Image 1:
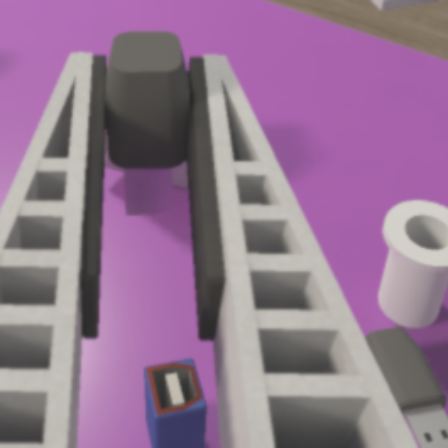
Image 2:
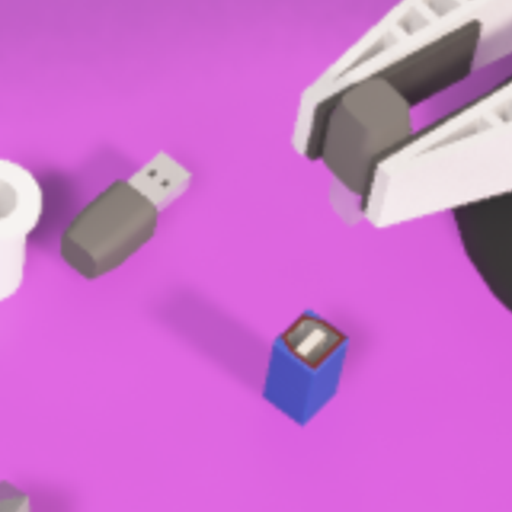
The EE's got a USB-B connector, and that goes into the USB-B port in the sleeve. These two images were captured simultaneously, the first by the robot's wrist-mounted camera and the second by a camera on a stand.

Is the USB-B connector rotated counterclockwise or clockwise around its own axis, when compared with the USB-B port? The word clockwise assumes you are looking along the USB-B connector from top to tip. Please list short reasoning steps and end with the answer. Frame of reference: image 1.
Across its tip, its midline runs from [125, 197] to [171, 196]
Matched to the USB-B port, that would run from [126, 200] to [170, 193]
So it's rolled about 11° clockwise
Answer: Clockwise
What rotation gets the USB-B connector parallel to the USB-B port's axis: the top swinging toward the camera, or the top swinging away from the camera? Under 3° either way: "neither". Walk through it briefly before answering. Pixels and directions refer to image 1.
If it were straight, the USB-B connector would be seen about 43° from end-on
It's seen about 42° from end-on
Its top leans 43 - 42 = 1° toward the camera, so its tip points away from the camera
Answer: neither
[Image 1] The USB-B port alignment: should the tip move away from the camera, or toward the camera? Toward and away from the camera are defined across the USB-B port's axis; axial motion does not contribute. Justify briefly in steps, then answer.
Image 1: tip at [148, 197], USB-B port at [174, 386]
Image 2: tip at [353, 203], USB-B port at [311, 339]
Let g be the gap along the axis, d the offset away from image 1's camera, and s the offset to the right in image 1
s ≈ -4.3 mm
In image 1 it looks 28.1 mm out along the axis: 0.51 g + 0.86 d + 0.02 s = 28.1
In image 2 it looks 25.5 mm out along the axis: 0.54 g - 0.63 d + 0.55 s = 25.5
Solving: g = 53.1 mm, d = 1.3 mm
Answer: Toward
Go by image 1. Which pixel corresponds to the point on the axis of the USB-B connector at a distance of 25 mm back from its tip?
[146, 77]
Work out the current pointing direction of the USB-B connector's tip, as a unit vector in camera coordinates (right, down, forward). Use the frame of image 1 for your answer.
[0.03, 0.80, 0.59]
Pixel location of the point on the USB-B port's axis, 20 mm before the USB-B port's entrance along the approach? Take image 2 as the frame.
[323, 283]
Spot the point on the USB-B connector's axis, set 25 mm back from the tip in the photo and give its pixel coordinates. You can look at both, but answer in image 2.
[371, 120]
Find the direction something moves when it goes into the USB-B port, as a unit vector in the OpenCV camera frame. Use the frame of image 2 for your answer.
[0.00, 0.59, 0.81]
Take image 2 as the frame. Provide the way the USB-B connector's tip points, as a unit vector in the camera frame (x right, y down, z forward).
[0.00, 0.60, 0.80]
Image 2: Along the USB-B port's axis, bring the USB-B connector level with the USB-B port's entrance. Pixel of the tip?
[319, 359]
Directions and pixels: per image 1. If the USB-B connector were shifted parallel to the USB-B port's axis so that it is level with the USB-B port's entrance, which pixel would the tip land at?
[153, 378]
